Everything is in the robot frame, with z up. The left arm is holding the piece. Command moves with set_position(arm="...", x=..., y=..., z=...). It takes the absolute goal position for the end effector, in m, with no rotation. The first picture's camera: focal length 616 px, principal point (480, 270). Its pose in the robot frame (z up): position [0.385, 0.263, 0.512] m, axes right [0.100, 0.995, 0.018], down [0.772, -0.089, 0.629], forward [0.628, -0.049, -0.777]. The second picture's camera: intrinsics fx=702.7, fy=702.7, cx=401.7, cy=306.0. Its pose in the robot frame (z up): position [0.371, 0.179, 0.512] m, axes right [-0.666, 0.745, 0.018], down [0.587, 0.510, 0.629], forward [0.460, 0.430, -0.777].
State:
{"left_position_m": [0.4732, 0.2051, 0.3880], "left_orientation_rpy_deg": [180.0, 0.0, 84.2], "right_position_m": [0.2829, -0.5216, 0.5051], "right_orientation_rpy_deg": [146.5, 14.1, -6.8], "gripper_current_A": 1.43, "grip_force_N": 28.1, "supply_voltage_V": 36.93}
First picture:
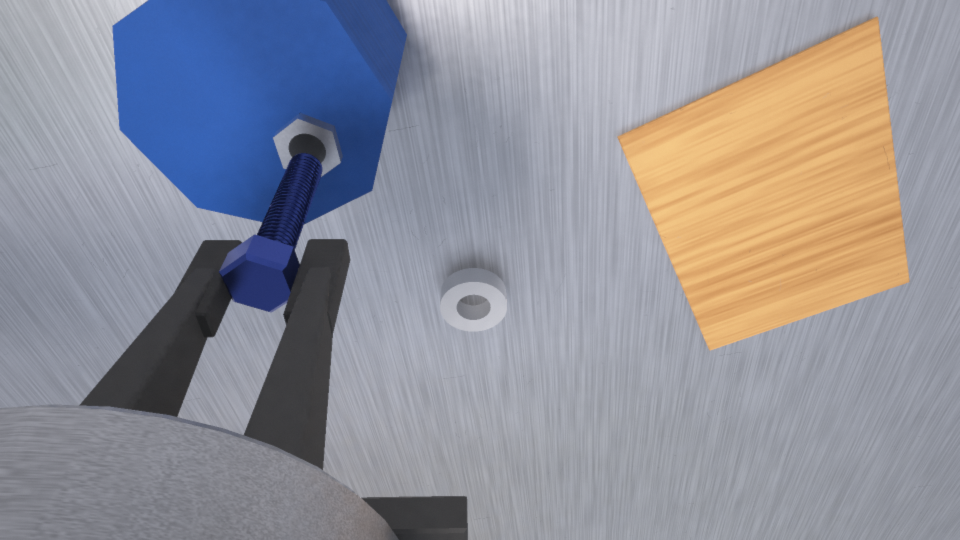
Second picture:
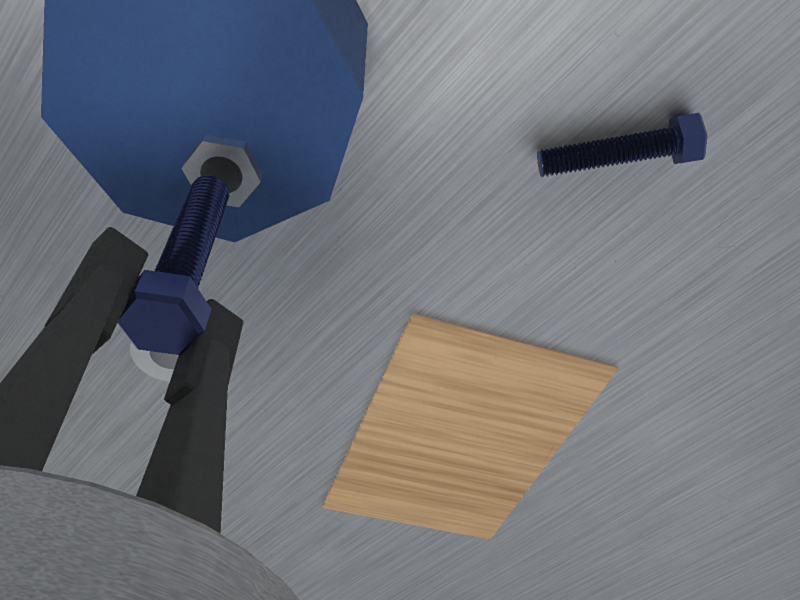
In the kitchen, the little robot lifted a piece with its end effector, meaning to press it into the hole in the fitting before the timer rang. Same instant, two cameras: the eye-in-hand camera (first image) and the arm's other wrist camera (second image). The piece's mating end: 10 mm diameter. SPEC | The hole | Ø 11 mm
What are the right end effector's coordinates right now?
[0.2829, -0.5216, 0.5051]
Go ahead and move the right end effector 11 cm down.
set_position(arm="right", x=0.2829, y=-0.5216, z=0.3951)
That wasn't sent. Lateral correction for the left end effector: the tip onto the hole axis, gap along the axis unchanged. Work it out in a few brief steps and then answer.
Now at [0.4732, 0.2051, 0.3880]
Move by [-0.0031, 0.0003, 0.0000]
x: 0.4732 - 0.0031 = 0.4701
y: 0.2051 + 0.0003 = 0.2054
z: 0.3880 + 0.0000 = 0.3880
So: set_position(arm="left", x=0.4701, y=0.2054, z=0.3880)
